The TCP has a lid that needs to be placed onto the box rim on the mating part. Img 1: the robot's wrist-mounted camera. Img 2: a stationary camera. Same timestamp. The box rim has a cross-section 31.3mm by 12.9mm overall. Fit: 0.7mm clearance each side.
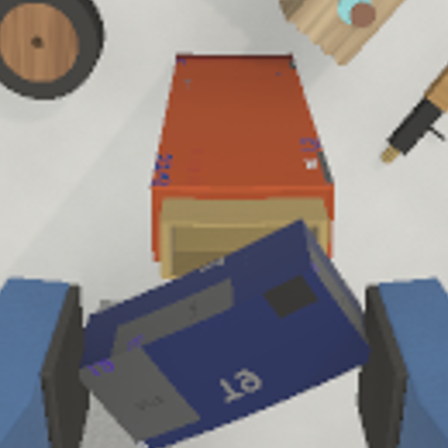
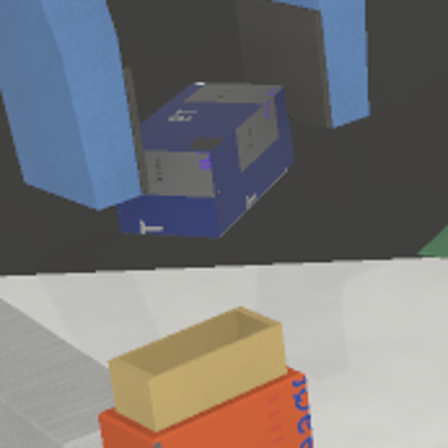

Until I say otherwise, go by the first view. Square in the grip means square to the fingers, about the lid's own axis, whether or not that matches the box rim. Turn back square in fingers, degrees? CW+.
+30°
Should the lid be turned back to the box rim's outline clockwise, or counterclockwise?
clockwise
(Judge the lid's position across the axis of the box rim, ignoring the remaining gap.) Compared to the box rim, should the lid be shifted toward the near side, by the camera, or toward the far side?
Toward the far side, 5.3 mm.
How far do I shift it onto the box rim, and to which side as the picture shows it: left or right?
3.8 mm to the right
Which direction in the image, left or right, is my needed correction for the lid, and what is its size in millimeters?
Right, 3.8 mm
